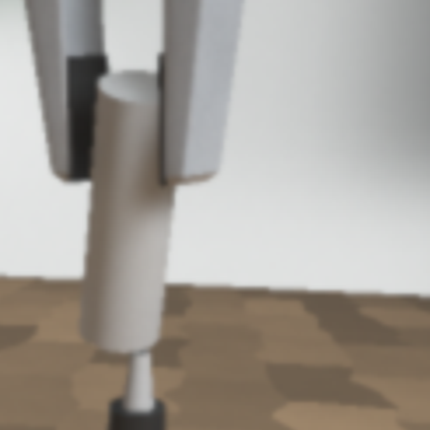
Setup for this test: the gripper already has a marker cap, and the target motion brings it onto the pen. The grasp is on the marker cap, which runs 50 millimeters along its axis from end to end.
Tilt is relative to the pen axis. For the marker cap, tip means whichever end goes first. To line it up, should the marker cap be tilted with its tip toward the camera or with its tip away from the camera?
Tilt it 10° with its tip toward the camera.
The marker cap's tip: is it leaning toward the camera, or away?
away
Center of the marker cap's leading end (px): (118, 333)
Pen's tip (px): (139, 352)
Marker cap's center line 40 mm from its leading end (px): (137, 139)
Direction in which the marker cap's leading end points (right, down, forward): [-0.05, 0.81, 0.59]
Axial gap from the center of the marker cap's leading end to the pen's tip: 3 mm
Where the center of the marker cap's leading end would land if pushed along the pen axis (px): (118, 346)
